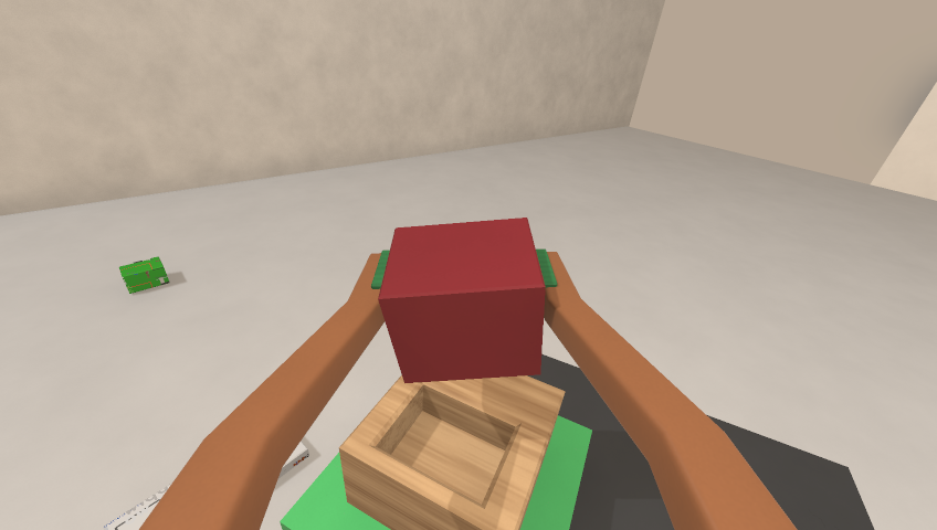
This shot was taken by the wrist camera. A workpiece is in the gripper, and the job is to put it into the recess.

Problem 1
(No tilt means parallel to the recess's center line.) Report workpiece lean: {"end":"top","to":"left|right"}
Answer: {"end":"top","to":"left"}
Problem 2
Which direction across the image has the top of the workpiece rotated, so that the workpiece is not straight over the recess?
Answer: Left
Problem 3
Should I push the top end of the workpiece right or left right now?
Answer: Right
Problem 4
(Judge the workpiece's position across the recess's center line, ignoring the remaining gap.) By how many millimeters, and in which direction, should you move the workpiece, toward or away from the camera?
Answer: 9.5 mm toward the camera
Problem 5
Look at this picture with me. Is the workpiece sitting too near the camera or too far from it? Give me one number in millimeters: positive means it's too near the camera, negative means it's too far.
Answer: -9.5 mm
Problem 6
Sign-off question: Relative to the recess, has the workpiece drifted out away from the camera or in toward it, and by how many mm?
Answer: Out away from the camera, 9.5 mm
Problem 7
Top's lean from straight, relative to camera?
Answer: 7.8° toward the camera.
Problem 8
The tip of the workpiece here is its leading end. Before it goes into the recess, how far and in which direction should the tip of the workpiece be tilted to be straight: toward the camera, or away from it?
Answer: 7.8° toward the camera
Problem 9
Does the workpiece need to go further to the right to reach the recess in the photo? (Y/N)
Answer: N
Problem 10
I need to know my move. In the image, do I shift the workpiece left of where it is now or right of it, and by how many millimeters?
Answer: Left of it, 5.3 mm
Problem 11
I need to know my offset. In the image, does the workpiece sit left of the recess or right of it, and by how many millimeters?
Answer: Right of it, 5.3 mm
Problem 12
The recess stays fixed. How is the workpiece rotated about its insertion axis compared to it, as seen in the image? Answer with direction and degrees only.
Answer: counterclockwise 26.8 degrees
